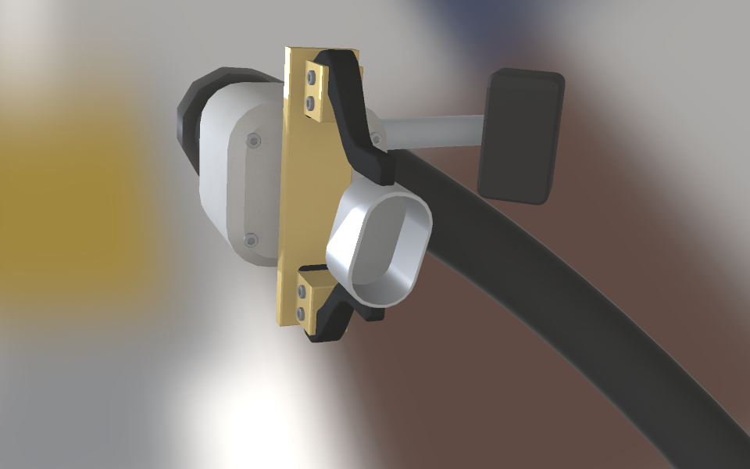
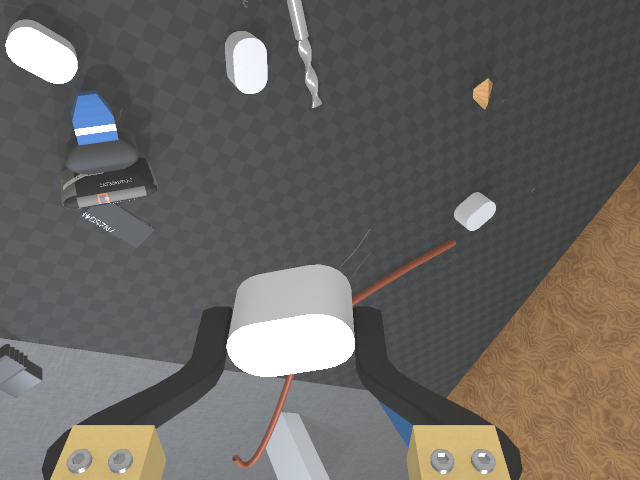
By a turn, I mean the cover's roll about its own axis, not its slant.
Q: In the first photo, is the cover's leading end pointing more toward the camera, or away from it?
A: Toward
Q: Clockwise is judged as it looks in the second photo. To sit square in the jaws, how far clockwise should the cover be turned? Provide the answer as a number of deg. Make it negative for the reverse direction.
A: 13
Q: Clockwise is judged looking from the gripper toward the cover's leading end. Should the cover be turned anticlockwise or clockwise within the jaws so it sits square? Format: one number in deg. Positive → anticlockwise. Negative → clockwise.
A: -13
